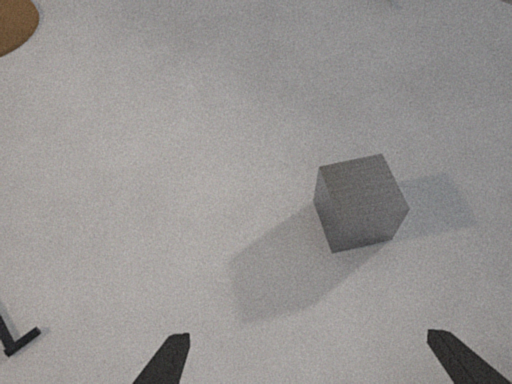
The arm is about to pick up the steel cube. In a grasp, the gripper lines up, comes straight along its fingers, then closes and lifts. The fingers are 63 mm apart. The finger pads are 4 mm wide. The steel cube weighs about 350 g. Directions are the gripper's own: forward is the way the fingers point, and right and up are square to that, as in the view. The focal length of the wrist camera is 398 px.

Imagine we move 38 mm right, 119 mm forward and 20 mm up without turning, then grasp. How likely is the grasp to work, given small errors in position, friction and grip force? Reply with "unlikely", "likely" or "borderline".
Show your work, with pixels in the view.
Open fingertips: [296, 178] and [412, 175]
Their height above the table: 27 mm
Way in: clear.
The fingers overlap it by 14 mm from their tips.
Width at the pads: 38 mm
Once gripped, the pads press on it about 15° from head-on.
Weight: about 350 g
Center of mass: [356, 204]
The pads can hold that.
Answer: likely
